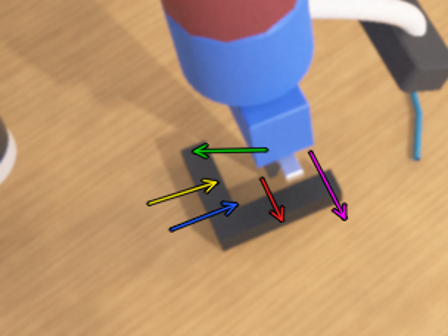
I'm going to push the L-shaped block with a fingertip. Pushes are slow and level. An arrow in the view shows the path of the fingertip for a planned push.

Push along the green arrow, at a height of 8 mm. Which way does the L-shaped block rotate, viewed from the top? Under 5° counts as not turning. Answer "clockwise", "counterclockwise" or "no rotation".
counterclockwise
